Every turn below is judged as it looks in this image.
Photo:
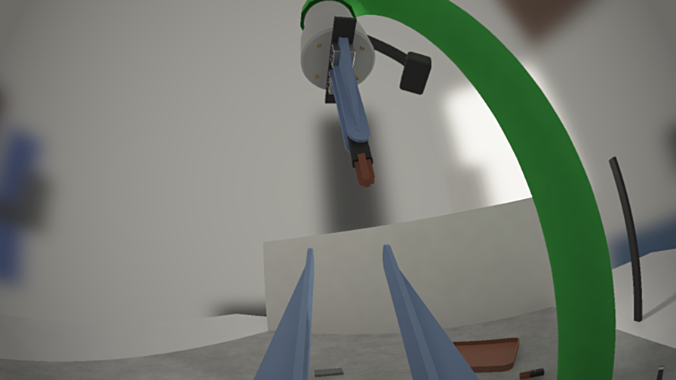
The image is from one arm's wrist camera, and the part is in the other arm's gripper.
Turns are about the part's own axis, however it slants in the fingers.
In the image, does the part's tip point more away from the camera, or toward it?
Toward
